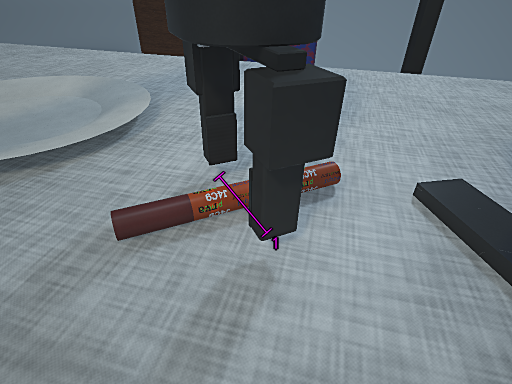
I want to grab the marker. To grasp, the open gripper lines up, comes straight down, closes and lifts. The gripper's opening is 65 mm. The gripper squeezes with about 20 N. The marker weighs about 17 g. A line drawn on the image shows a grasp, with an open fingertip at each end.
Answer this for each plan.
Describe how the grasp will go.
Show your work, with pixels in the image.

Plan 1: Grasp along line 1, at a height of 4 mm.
Open fingertips: [219, 176] and [266, 232]
Way in: clear.
The fingers overlap it by 12 mm from their tips.
Width at the pads: 16 mm
Once gripped, the pads press on it head-on.
Weight: about 17 g
Center of mass: [238, 195], 1 mm horizontally from the middle of where it's gripped
The pads can hold that.
Answer: It's held firmly, and lifts cleanly.
